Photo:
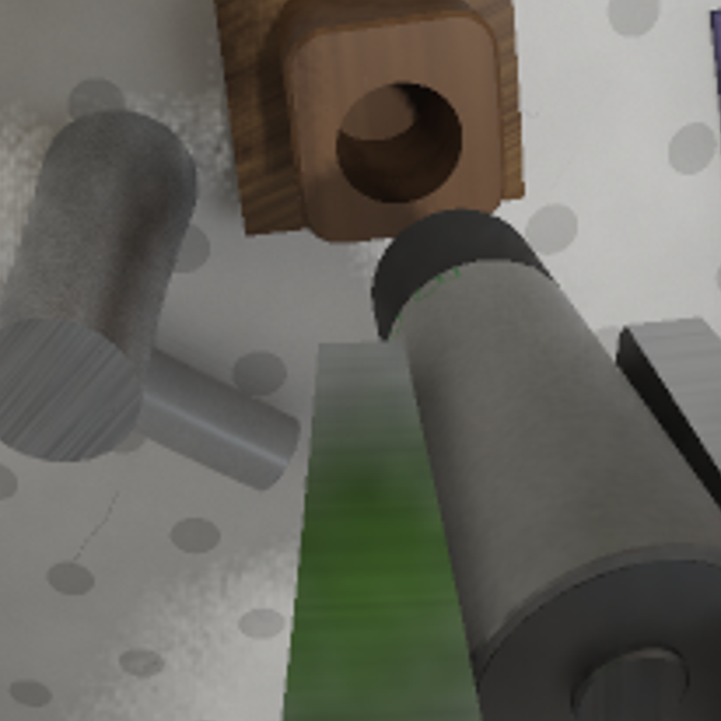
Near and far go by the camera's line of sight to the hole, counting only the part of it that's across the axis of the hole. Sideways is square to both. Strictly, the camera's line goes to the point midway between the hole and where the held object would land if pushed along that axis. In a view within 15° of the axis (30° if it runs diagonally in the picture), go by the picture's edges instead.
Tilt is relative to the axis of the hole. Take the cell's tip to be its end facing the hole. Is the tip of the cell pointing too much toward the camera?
No
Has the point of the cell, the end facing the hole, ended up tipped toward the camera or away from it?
Away from it
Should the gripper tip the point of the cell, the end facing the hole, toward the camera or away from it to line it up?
Toward the camera
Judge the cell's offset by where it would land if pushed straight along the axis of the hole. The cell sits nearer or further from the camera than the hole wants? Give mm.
Nearer, 2 mm.
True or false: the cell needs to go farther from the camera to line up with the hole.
True
